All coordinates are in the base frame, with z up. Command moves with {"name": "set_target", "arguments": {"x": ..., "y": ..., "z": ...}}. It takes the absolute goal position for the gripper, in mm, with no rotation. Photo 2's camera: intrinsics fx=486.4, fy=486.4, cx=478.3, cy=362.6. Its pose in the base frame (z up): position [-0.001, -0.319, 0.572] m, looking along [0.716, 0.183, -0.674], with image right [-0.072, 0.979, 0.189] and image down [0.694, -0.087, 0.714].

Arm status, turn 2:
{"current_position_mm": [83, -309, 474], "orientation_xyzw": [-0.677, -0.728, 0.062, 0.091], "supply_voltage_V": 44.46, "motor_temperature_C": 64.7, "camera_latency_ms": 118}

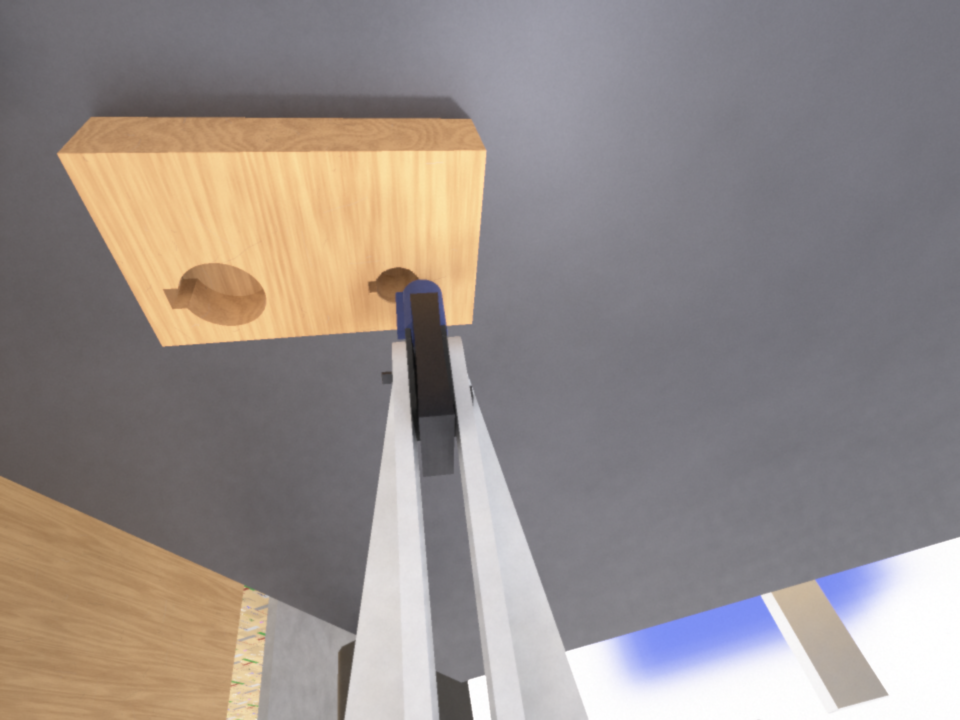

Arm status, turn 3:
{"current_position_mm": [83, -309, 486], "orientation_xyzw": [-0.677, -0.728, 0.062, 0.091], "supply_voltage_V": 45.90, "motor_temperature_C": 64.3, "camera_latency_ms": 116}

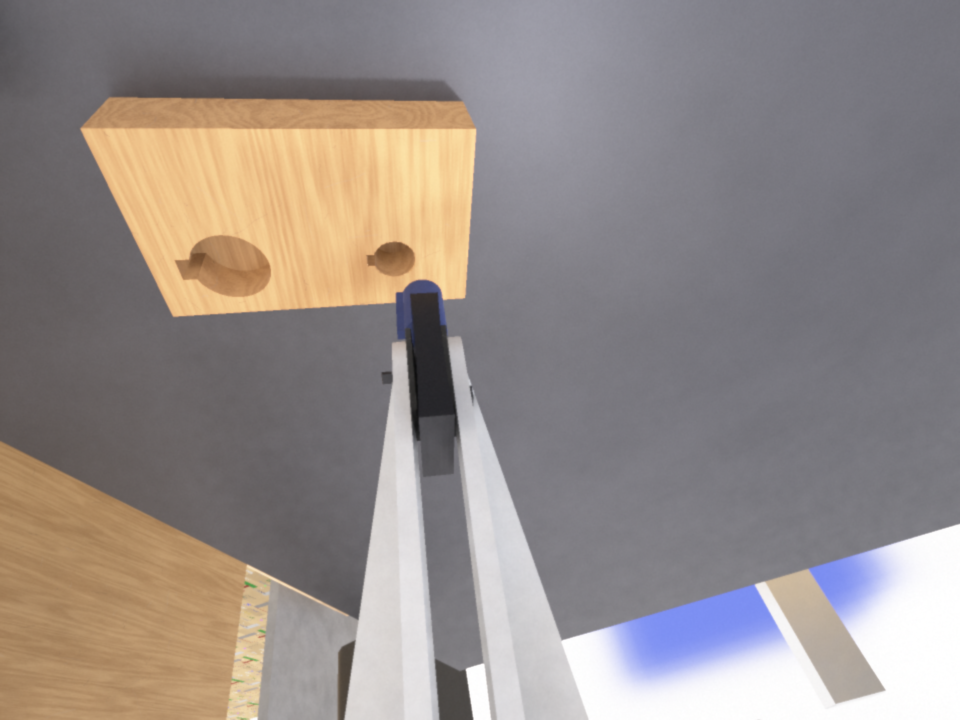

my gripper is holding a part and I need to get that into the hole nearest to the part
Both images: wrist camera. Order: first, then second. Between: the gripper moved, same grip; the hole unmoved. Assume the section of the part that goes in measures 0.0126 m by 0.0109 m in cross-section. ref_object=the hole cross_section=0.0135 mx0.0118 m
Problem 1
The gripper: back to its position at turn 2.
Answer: {"name": "set_target", "arguments": {"x": 83, "y": -309, "z": 474}}
